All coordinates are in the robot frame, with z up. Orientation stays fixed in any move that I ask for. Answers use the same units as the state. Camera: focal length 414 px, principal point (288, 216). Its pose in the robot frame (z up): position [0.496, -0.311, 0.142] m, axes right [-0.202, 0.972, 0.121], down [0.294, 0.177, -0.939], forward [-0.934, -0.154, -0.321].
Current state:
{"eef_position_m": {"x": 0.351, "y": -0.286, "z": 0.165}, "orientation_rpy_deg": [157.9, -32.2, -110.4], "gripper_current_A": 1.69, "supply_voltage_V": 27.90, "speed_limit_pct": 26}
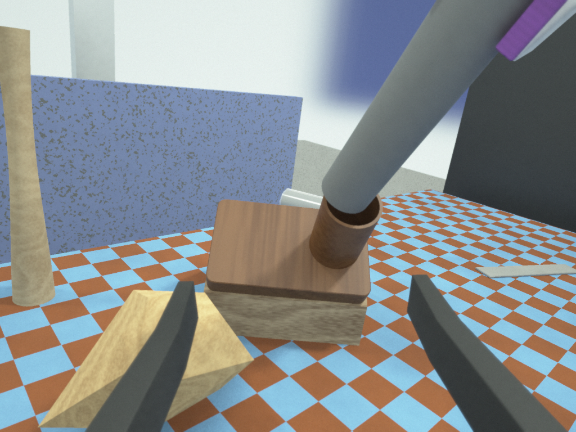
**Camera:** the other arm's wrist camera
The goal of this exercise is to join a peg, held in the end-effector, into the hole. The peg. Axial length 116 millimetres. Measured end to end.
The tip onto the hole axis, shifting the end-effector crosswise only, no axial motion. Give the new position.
{"x": 0.353, "y": -0.281, "z": 0.162}
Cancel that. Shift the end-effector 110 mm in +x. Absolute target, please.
{"x": 0.461, "y": -0.286, "z": 0.165}
